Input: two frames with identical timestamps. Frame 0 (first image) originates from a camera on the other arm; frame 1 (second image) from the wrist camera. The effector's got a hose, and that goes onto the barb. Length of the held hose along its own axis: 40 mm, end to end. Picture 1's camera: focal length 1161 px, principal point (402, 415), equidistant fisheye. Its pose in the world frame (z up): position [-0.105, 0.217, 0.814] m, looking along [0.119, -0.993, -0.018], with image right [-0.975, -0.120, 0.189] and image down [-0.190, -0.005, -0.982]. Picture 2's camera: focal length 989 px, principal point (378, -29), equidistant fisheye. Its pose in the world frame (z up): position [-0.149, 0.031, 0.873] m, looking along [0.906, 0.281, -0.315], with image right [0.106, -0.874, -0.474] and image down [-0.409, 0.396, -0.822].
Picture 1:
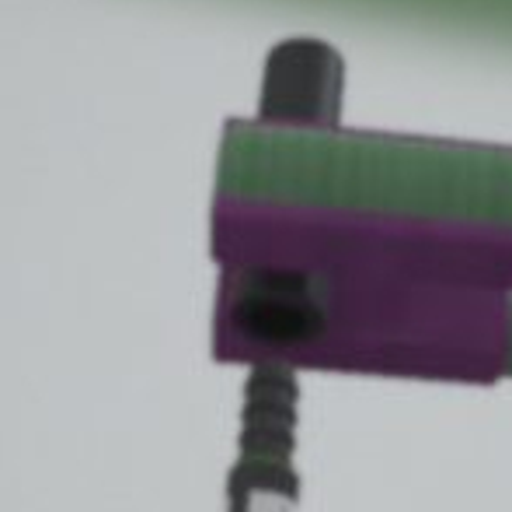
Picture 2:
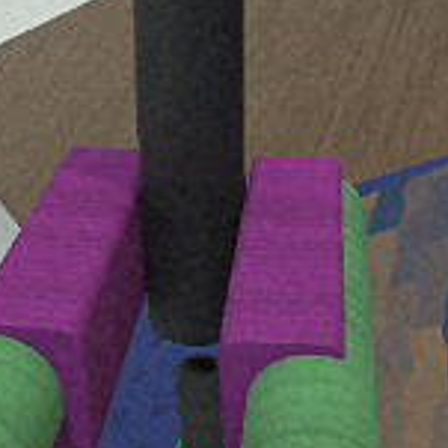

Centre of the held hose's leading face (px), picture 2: (198, 319)
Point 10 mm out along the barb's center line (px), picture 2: (198, 291)
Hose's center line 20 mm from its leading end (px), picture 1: (291, 183)
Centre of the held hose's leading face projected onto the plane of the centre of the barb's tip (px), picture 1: (273, 370)
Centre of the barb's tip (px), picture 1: (273, 370)
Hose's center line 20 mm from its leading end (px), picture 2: (191, 152)
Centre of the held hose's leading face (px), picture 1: (277, 321)
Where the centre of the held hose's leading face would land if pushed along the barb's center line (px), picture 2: (201, 366)
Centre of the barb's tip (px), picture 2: (201, 366)
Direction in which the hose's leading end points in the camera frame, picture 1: [-0.03, 0.87, -0.48]
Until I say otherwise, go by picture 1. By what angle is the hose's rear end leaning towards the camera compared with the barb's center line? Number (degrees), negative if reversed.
0
